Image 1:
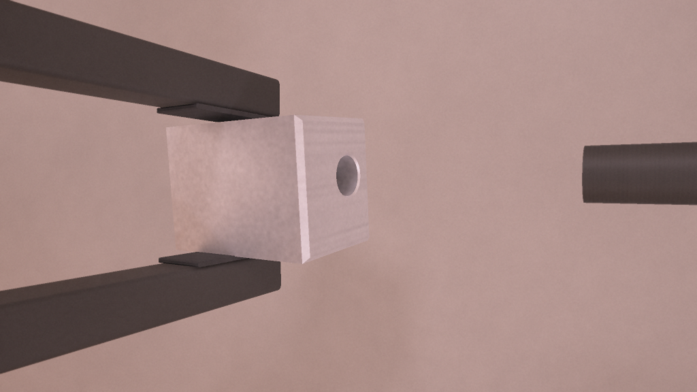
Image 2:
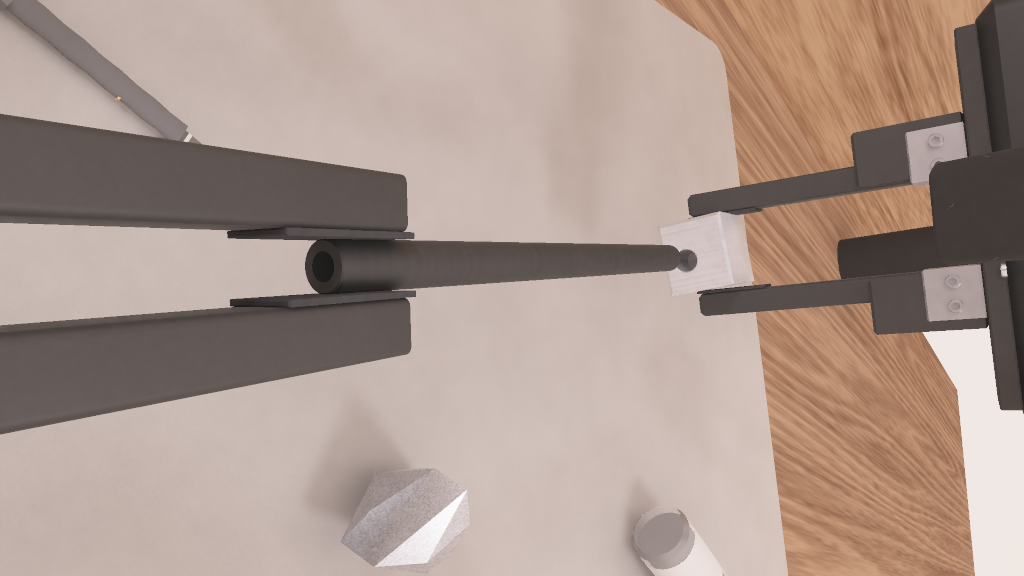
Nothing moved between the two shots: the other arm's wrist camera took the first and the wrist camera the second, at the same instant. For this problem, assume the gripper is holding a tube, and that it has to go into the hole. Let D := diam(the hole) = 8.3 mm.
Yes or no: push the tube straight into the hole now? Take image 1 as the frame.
No. Swing the tube's tail end 3° toward the viewer, pivoting on its leading end. Move the tube 7.5 mm away from the viewer. Then push it straight in.
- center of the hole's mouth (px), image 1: [348, 175]
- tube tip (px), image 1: [584, 174]
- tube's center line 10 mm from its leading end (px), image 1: [669, 173]
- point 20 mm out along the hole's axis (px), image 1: [441, 174]
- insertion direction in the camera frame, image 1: [-0.84, -0.01, 0.54]
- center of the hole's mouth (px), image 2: [685, 260]
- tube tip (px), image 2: [668, 258]
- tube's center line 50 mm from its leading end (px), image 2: [597, 259]
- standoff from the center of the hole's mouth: 44.3 mm
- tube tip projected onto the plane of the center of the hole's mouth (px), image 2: [705, 257]
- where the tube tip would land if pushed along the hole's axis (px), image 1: [327, 176]
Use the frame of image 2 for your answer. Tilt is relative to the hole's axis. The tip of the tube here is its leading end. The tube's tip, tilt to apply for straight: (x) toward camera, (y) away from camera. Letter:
y
